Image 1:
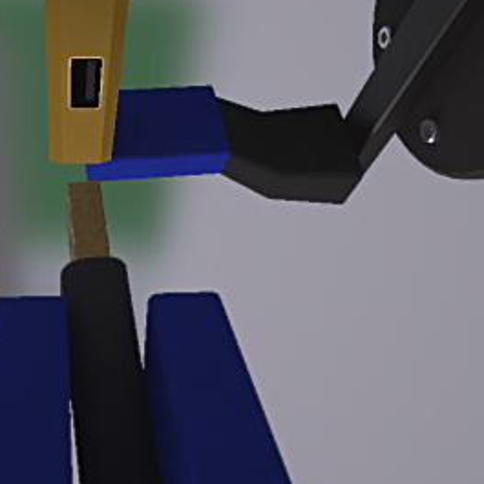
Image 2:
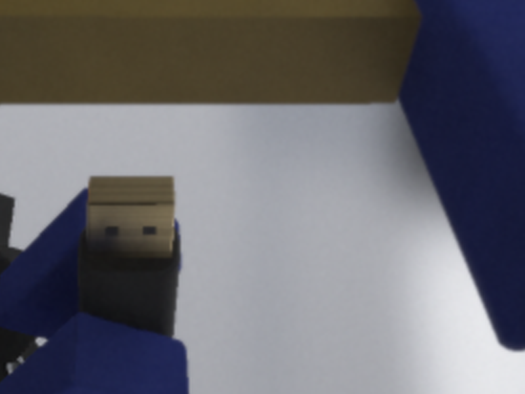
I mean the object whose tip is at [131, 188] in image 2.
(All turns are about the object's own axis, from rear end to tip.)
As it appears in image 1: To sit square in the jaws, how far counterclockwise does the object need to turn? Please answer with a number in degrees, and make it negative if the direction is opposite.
0
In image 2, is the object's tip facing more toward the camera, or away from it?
toward
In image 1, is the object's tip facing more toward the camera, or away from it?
away
